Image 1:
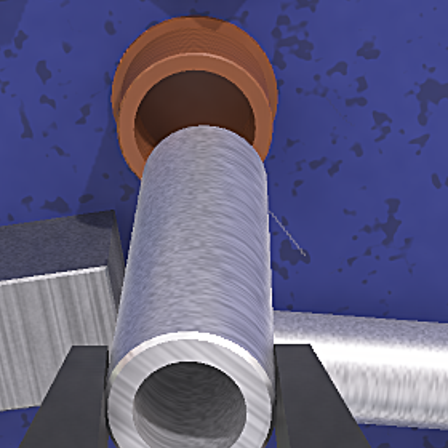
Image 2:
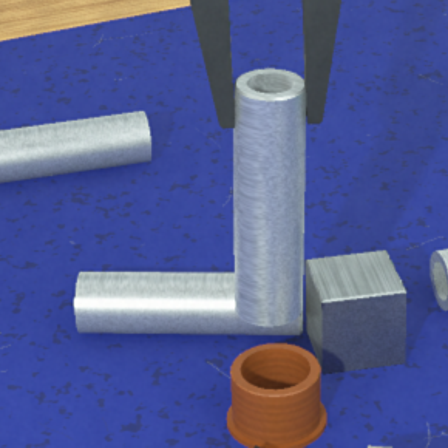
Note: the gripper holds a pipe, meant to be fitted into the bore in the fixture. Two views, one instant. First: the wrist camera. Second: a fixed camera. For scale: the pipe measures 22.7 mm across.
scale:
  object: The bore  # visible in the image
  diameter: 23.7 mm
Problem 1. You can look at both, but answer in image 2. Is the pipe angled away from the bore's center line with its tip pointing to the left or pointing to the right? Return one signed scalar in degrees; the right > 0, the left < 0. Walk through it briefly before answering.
Tip at (268, 307)
50 mm back along its center line: (269, 175)
If it were straight, that would be at (264, 176)
The difference has a component of 5.1 px to the right
At about 3.12 px/mm, that's 5.1 / 3.12 = 1.6 mm
Its tail end leans asin(1.6 / 50) = 2° that way, so its tip points to the left
So: -2
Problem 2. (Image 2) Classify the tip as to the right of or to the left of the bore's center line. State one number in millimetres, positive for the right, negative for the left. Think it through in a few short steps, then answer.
Tip at (268, 307), bore at (275, 368)
Gap along the axis ≈ 22.4 mm
Pushed straight in, it lands at (270, 362)
Its miss has a component of 5.0 px to the left
Scale that way ≈ 2.95 px/mm
Offset = 5.0 / 2.95 = 1.7 mm
So: -1.7
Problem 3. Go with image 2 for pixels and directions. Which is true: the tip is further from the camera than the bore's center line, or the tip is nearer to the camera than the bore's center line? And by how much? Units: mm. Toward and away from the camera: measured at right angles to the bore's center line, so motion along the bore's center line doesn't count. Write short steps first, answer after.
Image 2: tip at (268, 307), bore at (275, 368)
Image 1: tip at (204, 185), bore at (194, 128)
Let g be the gap along the axis, d the offset away from image 2's camera, and s the offset to the right in image 2
s ≈ -1.7 mm
In image 2 it looks 20.1 mm out along the axis: 0.81 g + 0.58 d = 20.1
In image 1 it looks 10.2 mm out along the axis: 0.31 g + 0.95 d - 0.02 s = 10.2
Solving: g = 22.4 mm, d = 3.4 mm
So: 3.4 mm further
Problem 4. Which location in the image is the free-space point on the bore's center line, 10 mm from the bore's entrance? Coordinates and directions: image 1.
(194, 145)
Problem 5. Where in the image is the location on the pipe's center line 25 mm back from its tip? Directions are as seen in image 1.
(200, 238)
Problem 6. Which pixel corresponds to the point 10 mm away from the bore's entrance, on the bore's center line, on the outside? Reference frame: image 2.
(274, 343)
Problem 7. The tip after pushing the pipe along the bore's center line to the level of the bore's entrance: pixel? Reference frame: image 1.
(203, 145)
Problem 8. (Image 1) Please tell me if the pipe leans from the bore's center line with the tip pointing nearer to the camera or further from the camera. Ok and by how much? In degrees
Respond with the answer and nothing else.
1° nearer
